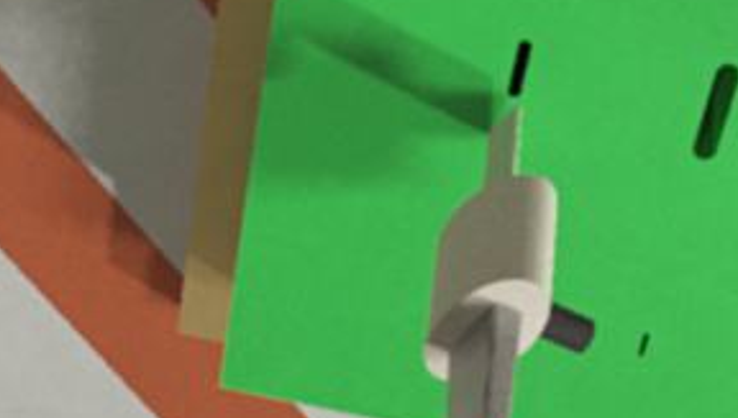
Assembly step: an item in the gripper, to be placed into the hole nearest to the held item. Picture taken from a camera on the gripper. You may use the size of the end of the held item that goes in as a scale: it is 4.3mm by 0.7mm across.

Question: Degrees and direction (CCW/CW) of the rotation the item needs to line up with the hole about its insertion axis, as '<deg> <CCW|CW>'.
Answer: 20.6 CCW

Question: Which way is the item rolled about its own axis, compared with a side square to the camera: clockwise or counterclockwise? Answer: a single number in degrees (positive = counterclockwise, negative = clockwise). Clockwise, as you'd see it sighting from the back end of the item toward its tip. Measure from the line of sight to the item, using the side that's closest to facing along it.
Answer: -27.7

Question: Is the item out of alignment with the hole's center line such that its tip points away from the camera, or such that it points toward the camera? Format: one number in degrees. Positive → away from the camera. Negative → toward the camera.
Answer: -18.5

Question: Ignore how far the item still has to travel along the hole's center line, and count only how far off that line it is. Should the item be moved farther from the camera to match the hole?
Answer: No
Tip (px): (504, 122)
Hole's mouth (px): (519, 69)
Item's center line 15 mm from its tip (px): (490, 275)
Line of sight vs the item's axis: 45.2°
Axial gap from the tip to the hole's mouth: 0.8 mm
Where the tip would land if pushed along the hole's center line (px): (505, 117)
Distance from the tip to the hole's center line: 4.1 mm
